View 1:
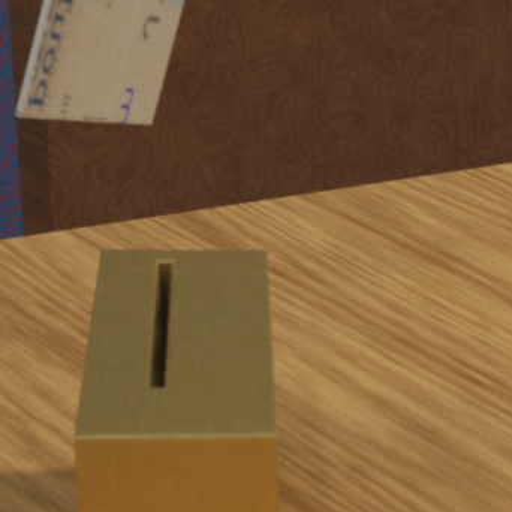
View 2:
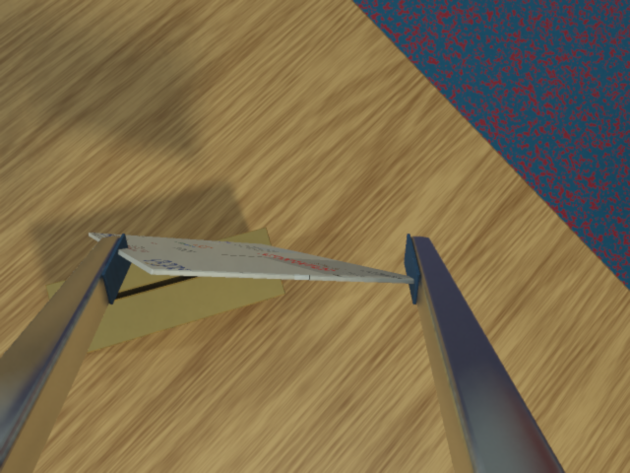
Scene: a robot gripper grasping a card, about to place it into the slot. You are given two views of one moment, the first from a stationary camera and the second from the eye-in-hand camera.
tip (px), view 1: [88, 121]
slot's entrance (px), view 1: [161, 318]
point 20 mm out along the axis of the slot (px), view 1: [156, 188]
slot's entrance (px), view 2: [185, 276]
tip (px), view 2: [181, 240]
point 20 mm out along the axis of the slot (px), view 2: [186, 271]
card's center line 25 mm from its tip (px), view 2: [205, 247]
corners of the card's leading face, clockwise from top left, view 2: [93, 232], [257, 243], [257, 246], [93, 235]
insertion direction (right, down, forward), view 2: [-0.23, 0.15, 0.96]
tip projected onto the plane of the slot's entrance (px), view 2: [181, 252]
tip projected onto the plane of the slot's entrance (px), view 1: [98, 316]
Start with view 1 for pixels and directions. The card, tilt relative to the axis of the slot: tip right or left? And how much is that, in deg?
17 degrees left
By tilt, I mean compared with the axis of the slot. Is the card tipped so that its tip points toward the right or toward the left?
Its tip points toward the left.
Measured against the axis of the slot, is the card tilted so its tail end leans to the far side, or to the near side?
far side
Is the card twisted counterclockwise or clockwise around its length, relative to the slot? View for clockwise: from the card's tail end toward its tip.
clockwise
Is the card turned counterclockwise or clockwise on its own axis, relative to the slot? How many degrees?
18 degrees clockwise
